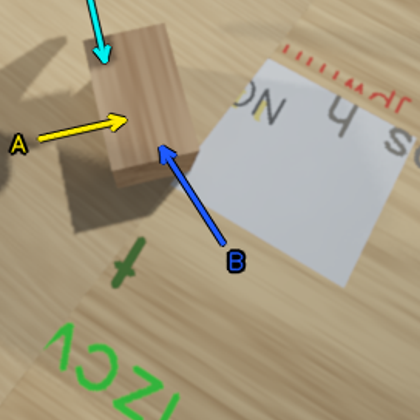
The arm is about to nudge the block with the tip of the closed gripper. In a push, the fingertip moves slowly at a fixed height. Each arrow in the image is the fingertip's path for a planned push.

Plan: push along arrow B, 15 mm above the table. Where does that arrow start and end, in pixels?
From (223, 243) to (162, 148)

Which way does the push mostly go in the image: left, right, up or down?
up

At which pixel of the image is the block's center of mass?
(139, 110)

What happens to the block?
It slides along with almost no turn.
